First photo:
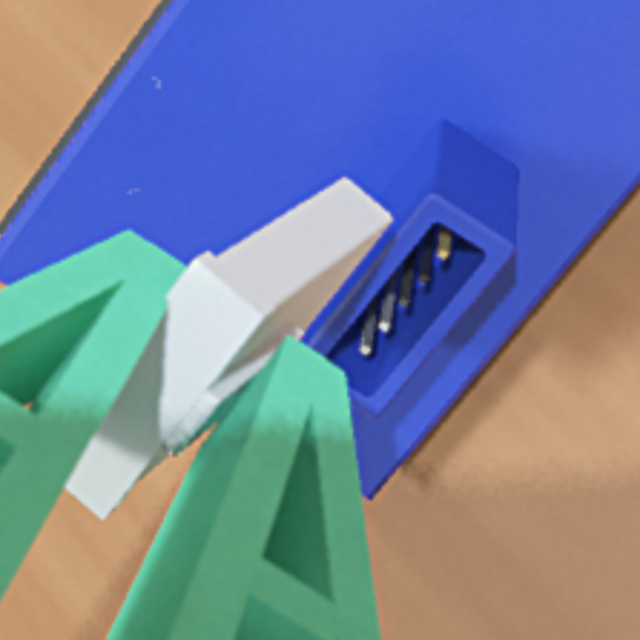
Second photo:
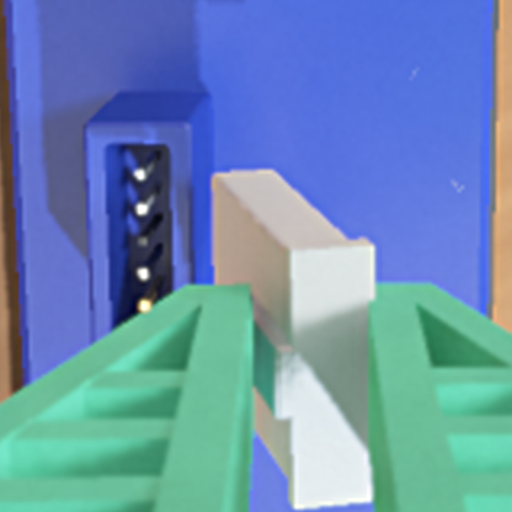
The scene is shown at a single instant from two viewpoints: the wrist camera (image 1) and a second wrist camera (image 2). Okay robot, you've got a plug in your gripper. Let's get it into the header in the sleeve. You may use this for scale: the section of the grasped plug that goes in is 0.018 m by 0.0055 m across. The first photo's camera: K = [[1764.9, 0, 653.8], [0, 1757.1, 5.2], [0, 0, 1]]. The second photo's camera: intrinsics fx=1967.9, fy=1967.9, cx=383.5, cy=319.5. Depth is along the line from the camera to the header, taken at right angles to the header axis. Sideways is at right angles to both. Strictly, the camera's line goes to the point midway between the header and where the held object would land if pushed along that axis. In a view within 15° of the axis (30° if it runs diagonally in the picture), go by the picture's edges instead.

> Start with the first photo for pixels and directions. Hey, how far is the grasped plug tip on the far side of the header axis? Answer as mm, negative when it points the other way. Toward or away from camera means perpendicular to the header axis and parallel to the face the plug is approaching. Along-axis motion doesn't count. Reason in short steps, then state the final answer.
The first photo: tip at (308, 274), header at (402, 311)
The second photo: tip at (244, 273), header at (140, 245)
Let g be the gap along the axis, d the offset away from the first photo's camera, and s the offset to the right in the first photo
s ≈ -8.5 mm
In the first photo it looks -2.0 mm out along the axis: 0.5 g + 0.87 d + 0.05 s = -2.0
In the second photo it looks -2.9 mm out along the axis: 0.28 g - 0.51 d + 0.81 s = -2.9
Solving: g = 5.3 mm, d = -4.9 mm
Answer: -4.9
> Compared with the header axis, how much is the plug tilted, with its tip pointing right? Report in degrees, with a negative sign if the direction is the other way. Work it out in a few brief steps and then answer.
Tip at (308, 274)
20 mm back along its center line: (206, 349)
If it were straight, that would be at (273, 405)
The difference has a component of 77.4 px left
At about 13.87 px/mm, that's 77.4 / 13.87 = 5.6 mm
Its tail end leans asin(5.6 / 20) = 16° that way, so its tip points right
Answer: 16
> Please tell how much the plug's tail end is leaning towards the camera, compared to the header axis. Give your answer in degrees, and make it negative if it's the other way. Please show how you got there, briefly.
Tip at (308, 274)
20 mm back along its center line: (206, 349)
If it were straight, that would be at (273, 405)
The difference has a component of 36.0 px closer to the camera
At about 11.77 px/mm, that's 36.0 / 11.77 = 3.1 mm
Its tail end leans asin(3.1 / 20) = 9° that way, so its tip points farther from the camera
Answer: 9
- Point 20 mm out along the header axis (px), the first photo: (382, 439)
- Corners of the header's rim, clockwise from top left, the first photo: (435, 219), (490, 254), (370, 399), (316, 367)
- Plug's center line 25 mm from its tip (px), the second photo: (318, 361)
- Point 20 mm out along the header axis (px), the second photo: (101, 305)
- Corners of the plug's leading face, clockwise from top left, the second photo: (210, 172), (274, 168), (277, 370), (215, 375)
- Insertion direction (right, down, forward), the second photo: [0.03, -0.27, 0.96]
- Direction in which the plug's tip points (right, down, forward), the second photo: [-0.28, -0.28, 0.92]
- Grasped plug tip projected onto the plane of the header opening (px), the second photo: (251, 257)
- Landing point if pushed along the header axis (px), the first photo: (316, 244)
